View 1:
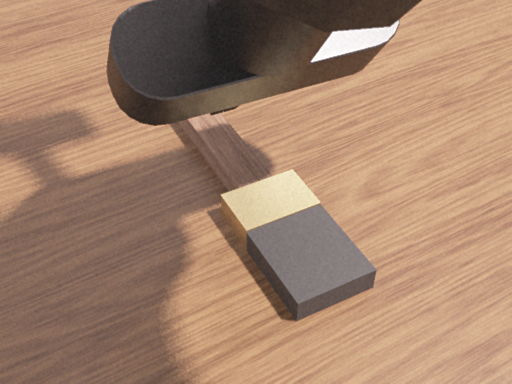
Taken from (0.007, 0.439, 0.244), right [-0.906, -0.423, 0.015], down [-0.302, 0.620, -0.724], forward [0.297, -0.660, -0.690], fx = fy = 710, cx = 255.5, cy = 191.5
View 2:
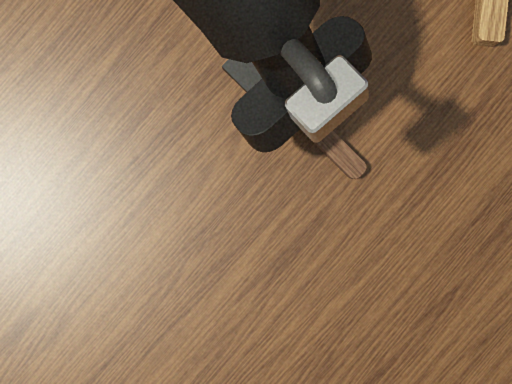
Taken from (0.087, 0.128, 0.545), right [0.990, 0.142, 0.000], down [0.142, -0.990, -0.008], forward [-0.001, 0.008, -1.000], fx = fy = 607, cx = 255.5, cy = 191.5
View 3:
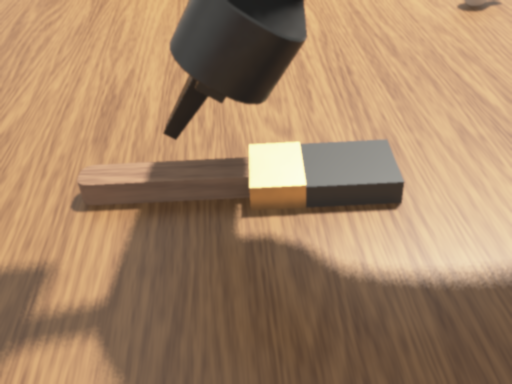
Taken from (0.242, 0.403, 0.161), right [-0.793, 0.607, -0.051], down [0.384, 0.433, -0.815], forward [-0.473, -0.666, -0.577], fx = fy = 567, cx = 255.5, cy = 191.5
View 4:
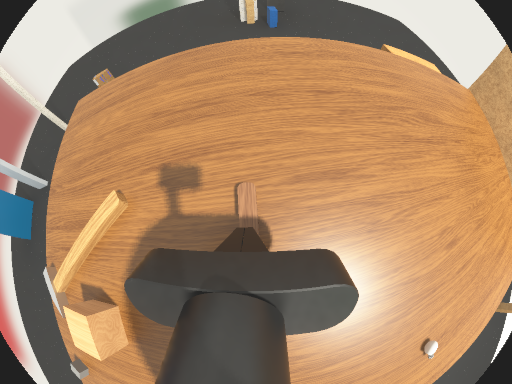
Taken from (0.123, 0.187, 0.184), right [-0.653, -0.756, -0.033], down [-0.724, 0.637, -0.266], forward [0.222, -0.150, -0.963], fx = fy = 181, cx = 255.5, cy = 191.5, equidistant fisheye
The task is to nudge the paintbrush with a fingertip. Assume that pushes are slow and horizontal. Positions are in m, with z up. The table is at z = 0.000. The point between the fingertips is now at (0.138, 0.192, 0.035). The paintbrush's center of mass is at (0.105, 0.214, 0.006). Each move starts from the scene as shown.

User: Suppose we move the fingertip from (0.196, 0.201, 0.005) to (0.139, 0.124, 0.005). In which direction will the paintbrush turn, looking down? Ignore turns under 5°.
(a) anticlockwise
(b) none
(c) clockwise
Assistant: c

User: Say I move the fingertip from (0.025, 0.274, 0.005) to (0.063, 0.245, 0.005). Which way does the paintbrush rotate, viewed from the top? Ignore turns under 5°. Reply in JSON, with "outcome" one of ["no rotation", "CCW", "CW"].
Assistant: {"outcome": "no rotation"}

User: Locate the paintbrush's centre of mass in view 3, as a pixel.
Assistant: (259, 176)

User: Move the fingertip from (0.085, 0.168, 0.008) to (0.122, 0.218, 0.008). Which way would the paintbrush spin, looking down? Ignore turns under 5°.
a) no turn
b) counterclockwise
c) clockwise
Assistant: b

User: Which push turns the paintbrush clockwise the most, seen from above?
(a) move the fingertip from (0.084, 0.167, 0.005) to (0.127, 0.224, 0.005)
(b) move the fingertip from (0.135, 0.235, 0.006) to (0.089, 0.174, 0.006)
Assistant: (b)

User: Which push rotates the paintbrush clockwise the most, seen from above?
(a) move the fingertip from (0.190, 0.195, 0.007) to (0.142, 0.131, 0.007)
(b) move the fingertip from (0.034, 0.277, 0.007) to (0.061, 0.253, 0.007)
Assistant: (a)

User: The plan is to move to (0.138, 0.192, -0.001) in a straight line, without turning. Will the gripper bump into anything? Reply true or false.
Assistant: true
